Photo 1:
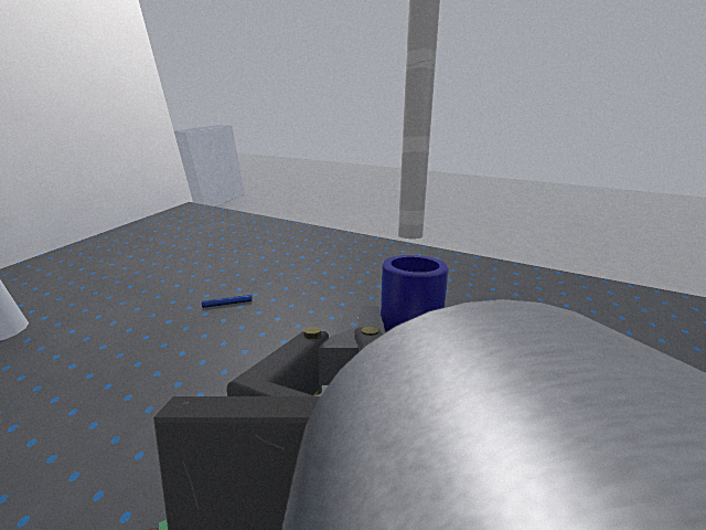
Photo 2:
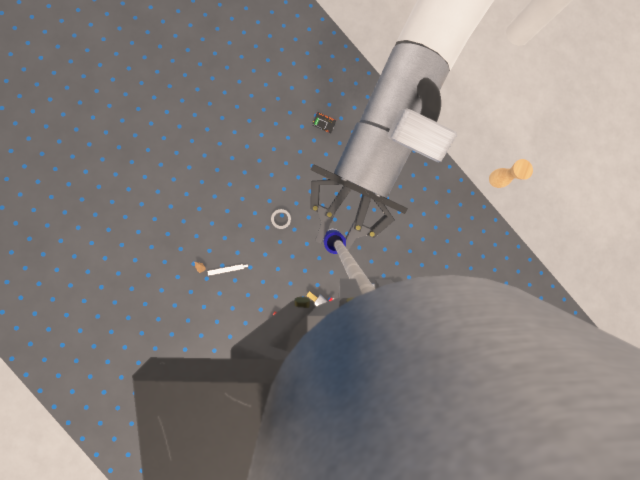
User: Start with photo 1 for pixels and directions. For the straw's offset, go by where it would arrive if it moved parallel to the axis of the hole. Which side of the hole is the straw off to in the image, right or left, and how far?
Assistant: Left, 2.0 mm
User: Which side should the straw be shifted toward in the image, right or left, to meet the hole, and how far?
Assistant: Right, 2.0 mm
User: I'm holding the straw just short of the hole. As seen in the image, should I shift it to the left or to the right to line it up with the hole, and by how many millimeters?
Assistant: To the right, 2.0 mm
